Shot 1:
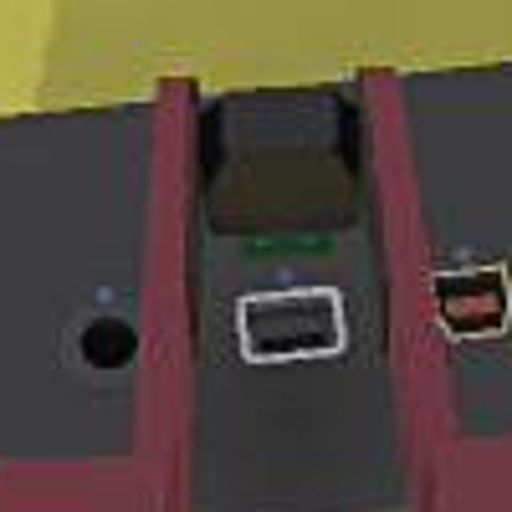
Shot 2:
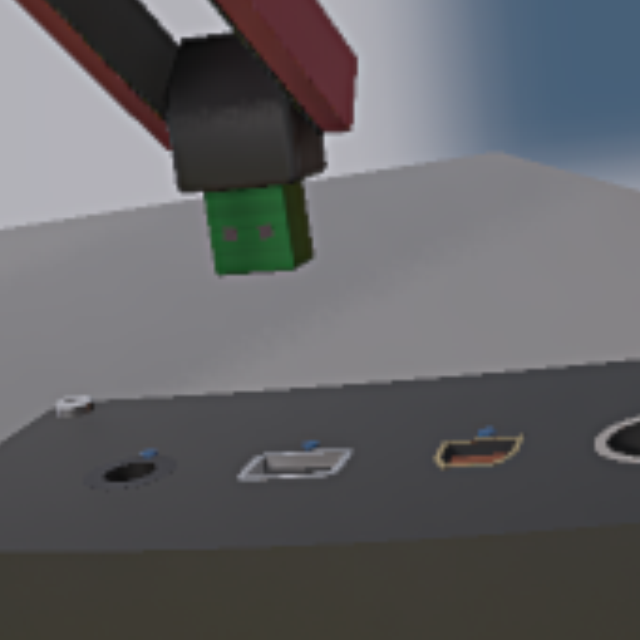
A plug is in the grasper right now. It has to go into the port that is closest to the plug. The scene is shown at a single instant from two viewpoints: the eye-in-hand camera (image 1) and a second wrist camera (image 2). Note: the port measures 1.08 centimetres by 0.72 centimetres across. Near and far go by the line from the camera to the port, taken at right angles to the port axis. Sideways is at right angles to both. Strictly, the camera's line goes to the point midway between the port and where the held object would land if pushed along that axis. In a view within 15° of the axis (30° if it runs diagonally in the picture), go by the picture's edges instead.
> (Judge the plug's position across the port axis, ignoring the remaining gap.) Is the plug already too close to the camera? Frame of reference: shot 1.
No
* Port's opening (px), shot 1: (291, 324)
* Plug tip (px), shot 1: (284, 230)
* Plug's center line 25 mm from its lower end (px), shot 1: (279, 126)
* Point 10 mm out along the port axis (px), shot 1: (289, 294)
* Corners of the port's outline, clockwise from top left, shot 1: (243, 302), (332, 292), (339, 347), (249, 357)
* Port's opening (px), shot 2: (295, 464)
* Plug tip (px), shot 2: (265, 267)
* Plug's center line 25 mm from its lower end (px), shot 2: (235, 48)
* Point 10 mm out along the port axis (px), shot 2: (278, 382)
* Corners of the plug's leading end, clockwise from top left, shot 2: (214, 276), (238, 264), (315, 258), (295, 270)
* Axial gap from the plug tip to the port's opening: 22.9 mm
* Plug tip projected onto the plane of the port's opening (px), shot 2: (300, 457)
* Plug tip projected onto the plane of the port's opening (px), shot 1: (288, 305)
